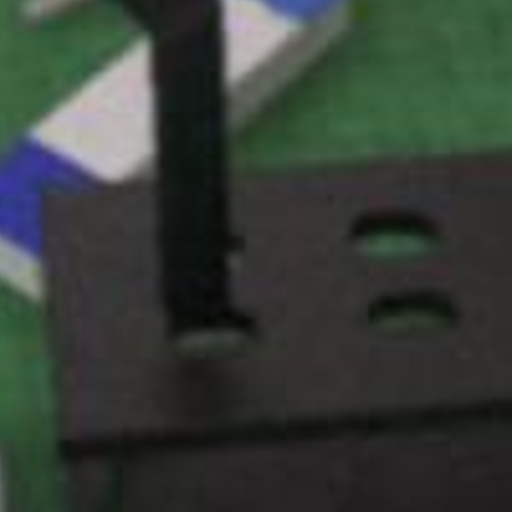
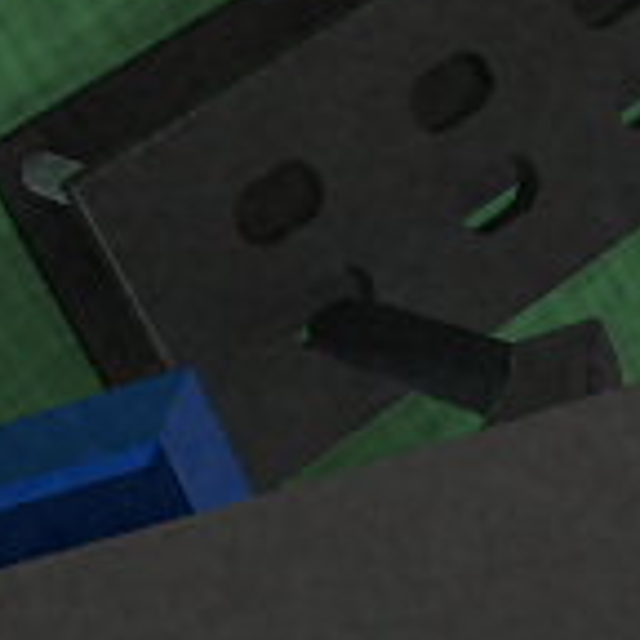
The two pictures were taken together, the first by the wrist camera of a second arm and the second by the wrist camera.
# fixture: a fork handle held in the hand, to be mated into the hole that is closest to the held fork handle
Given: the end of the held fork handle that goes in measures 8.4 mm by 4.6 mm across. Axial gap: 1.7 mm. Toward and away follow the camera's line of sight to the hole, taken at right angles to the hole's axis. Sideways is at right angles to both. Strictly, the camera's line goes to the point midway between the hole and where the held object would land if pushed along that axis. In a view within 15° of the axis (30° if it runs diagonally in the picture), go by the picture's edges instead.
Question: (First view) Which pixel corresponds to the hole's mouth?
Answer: [212, 331]
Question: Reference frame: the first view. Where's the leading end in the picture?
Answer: [195, 324]
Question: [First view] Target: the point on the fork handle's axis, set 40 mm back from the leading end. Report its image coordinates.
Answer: [188, 74]
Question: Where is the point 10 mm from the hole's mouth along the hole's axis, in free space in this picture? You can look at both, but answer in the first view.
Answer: [211, 276]
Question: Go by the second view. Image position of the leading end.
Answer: [325, 319]
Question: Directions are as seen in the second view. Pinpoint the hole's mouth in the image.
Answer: [333, 307]
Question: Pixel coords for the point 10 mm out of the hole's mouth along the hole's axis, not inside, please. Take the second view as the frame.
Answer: [373, 322]
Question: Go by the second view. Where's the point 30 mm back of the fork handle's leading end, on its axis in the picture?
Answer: [455, 365]
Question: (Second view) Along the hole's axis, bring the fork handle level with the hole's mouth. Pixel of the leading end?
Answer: [319, 317]
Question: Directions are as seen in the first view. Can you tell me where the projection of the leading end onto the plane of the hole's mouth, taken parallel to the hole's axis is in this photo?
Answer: [195, 333]
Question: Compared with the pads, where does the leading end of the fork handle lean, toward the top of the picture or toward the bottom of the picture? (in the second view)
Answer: down
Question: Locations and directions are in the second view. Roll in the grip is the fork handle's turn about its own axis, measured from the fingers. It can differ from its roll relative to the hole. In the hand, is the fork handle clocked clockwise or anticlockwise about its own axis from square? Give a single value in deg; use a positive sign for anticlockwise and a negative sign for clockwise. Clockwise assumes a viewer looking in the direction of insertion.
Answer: 4
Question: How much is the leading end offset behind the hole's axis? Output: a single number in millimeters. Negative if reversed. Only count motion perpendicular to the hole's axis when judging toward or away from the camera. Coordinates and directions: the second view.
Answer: -1.3
